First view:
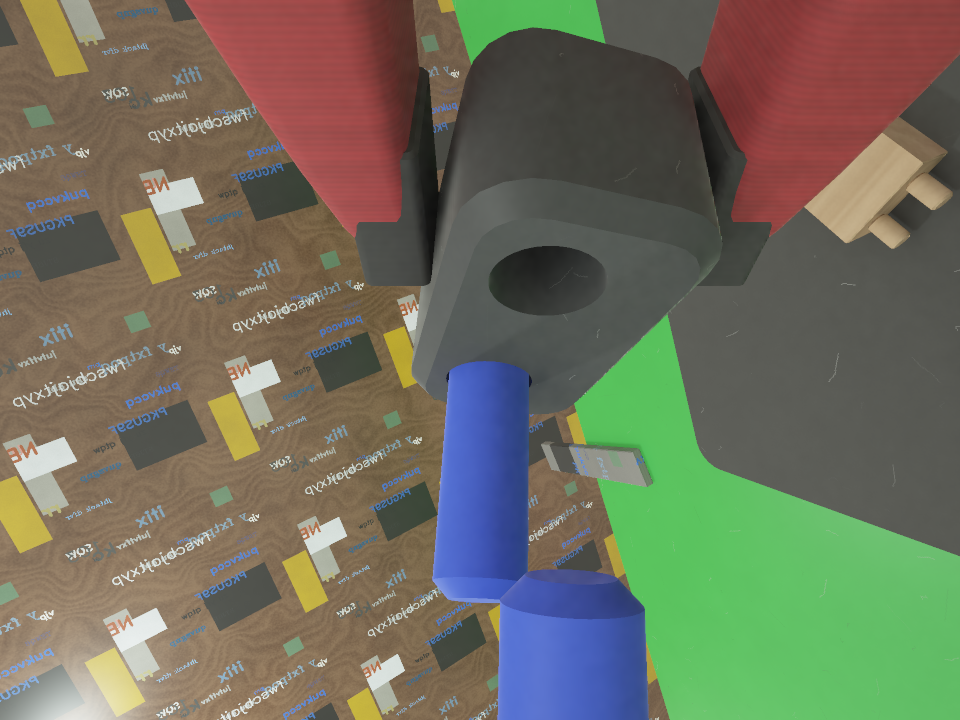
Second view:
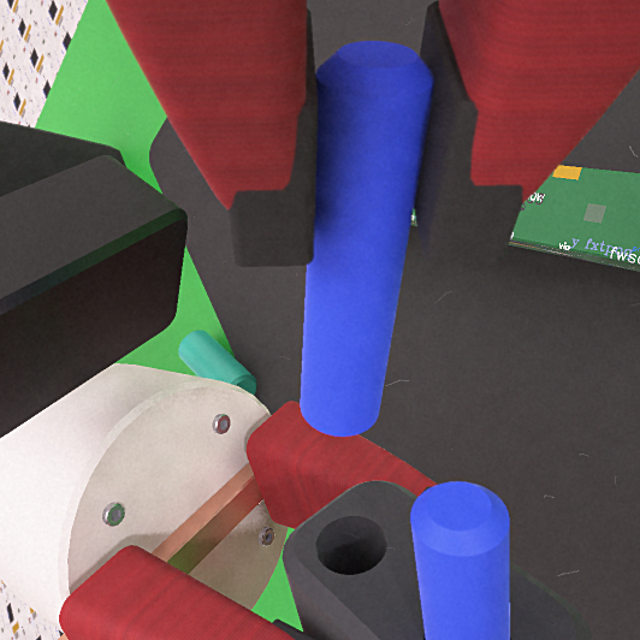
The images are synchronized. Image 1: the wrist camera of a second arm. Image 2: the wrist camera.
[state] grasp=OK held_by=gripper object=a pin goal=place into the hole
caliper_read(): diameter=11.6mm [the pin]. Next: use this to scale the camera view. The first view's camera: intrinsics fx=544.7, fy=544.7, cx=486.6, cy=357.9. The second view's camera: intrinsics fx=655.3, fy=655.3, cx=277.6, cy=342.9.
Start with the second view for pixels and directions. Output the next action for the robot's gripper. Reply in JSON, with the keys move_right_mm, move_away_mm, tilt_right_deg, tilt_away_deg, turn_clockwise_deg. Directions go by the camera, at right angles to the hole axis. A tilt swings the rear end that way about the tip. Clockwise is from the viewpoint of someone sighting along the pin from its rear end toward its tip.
{"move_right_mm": -2.0, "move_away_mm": -0.5, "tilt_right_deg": -11, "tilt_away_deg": 9, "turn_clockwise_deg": 0}
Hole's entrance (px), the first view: (547, 284)
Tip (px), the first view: (570, 576)
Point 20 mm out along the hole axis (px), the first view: (549, 470)
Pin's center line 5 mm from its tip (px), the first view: (571, 642)
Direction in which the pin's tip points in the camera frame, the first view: [0.03, -0.97, 0.23]
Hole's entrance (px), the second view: (351, 544)
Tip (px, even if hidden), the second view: (338, 414)
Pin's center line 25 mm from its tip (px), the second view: (353, 280)
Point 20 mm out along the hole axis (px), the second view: (334, 460)
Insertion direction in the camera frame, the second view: [0.19, 0.82, 0.54]
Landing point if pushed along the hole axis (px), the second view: (362, 539)
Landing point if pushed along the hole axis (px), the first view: (562, 290)
